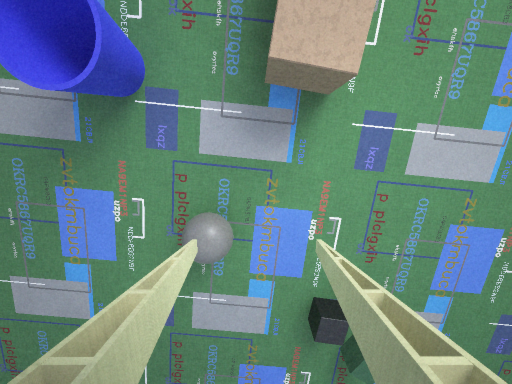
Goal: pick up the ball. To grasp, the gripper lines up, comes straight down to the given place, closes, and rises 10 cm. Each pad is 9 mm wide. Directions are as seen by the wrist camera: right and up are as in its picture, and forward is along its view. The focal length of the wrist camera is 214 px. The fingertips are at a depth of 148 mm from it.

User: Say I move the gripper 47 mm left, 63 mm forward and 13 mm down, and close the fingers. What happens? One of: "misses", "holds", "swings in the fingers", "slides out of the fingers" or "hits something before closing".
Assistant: holds

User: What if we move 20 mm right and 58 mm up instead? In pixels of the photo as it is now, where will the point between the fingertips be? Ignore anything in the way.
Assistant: [285, 162]

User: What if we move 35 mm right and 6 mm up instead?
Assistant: [307, 236]

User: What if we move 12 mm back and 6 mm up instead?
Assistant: [256, 240]

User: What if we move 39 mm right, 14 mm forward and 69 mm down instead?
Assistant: [307, 332]

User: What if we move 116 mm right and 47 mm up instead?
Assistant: [424, 177]

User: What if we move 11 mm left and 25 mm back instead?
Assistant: [236, 256]
